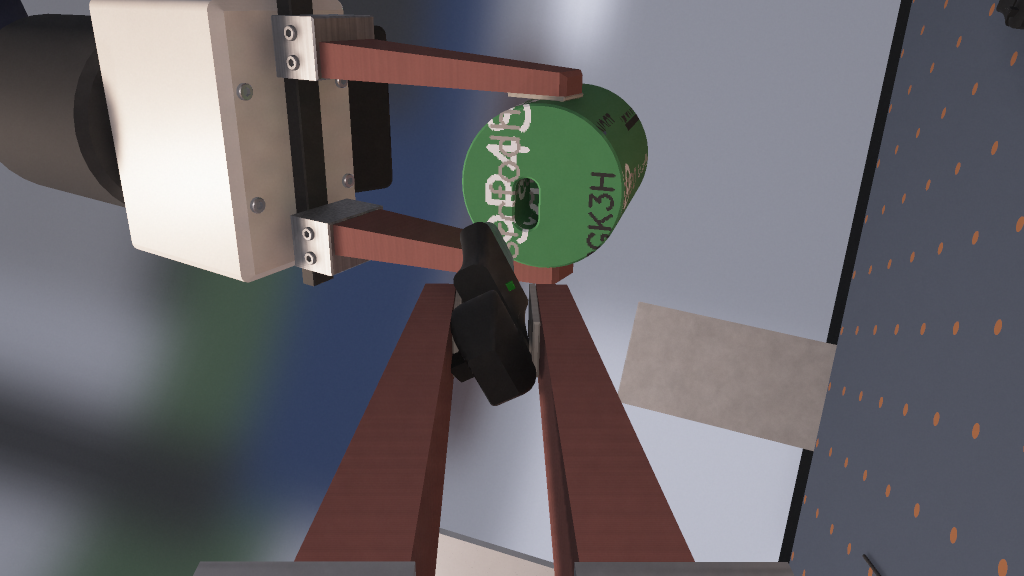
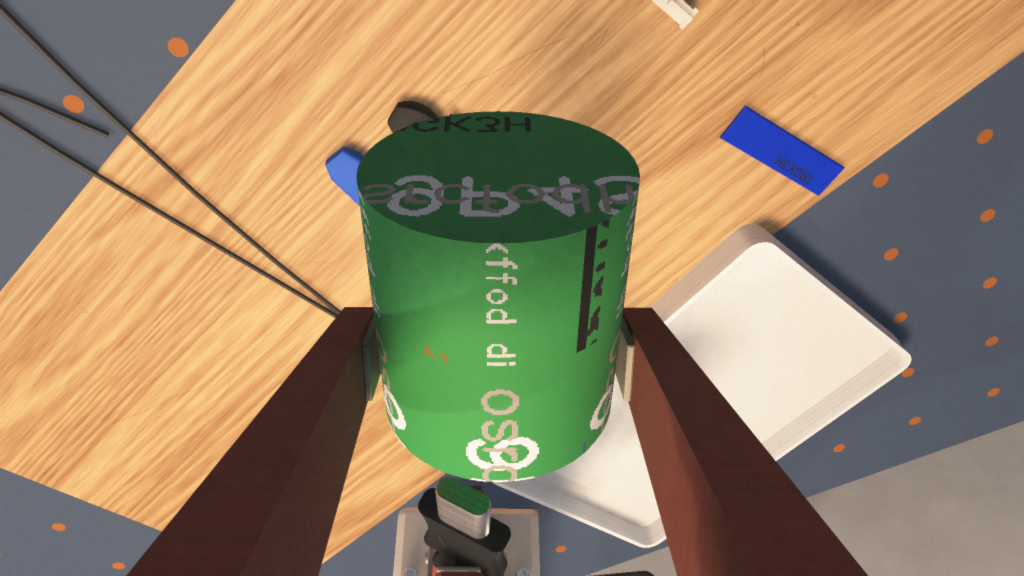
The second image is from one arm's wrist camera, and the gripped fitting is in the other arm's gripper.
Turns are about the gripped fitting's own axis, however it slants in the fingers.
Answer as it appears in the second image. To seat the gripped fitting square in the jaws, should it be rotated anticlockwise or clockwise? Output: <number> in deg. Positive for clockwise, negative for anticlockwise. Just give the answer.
-27
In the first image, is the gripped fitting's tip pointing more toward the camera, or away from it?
away
